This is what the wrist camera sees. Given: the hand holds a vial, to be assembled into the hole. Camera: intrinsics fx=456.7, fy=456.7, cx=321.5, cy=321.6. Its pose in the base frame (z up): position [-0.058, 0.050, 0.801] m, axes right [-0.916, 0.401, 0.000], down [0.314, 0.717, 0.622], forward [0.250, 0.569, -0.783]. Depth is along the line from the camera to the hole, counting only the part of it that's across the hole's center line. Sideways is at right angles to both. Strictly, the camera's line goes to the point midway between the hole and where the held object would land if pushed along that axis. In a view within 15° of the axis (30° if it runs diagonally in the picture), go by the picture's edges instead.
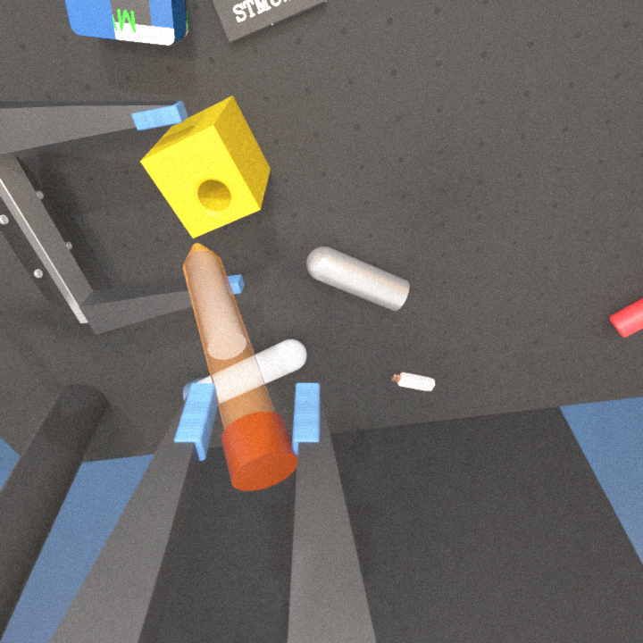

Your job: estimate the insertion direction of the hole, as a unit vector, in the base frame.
[0.00, 0.00, -1.00]
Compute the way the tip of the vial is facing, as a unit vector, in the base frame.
[0.27, -0.26, -0.93]
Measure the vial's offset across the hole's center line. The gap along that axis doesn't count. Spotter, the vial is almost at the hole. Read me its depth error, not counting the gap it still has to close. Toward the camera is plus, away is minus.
-7.3 mm
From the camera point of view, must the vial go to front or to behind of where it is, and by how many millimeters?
To front, 7.3 mm
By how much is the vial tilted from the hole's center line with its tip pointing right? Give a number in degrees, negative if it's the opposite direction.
-22
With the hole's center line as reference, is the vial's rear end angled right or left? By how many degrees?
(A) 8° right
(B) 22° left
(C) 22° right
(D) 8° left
C
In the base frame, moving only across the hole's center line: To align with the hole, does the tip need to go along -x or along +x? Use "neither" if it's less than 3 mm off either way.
-x
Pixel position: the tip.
[196, 247]
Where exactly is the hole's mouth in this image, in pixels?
[213, 197]
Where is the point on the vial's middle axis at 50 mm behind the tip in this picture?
[219, 319]
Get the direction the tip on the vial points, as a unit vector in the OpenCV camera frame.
[-0.35, -0.68, 0.65]
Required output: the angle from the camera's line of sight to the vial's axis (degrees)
35°
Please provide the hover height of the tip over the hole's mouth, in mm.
38.9 mm
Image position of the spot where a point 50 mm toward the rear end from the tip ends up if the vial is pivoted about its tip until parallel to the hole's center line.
[168, 312]
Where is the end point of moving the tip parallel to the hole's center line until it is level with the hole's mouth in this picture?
[212, 210]
